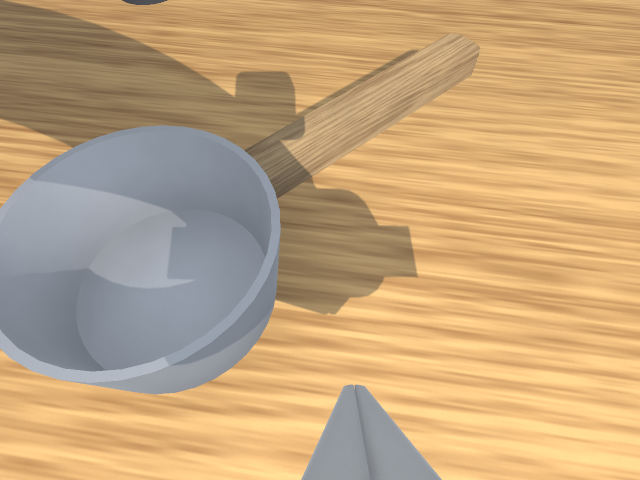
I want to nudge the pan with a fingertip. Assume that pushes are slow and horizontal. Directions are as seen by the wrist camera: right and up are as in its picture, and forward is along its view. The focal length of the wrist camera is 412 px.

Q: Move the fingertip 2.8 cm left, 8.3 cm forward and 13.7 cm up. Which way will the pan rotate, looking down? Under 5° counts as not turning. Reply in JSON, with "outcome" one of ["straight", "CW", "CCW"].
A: {"outcome": "CCW"}

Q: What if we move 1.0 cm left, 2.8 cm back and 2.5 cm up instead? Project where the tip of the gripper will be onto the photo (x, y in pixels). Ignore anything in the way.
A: (325, 334)

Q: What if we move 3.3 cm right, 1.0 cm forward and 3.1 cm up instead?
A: (445, 290)

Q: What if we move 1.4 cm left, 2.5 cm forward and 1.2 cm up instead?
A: (312, 335)

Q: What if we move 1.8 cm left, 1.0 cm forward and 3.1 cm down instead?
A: (301, 469)

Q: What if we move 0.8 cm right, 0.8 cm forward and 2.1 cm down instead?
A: (374, 442)

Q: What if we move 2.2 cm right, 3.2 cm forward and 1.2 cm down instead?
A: (401, 392)
